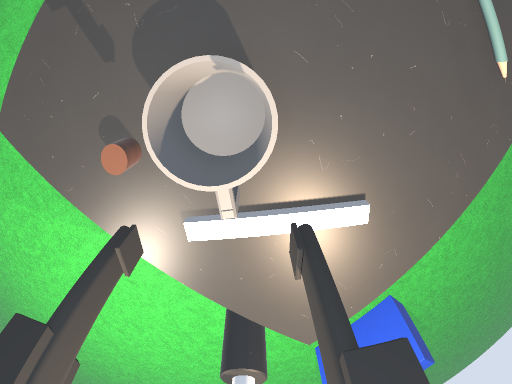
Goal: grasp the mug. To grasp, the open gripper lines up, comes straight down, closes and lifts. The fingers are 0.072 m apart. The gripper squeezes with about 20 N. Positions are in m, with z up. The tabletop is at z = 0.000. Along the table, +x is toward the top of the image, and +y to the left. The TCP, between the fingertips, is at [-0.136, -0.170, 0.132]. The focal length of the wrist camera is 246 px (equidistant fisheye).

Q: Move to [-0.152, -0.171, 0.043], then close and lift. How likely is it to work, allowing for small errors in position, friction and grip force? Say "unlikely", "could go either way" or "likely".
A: likely
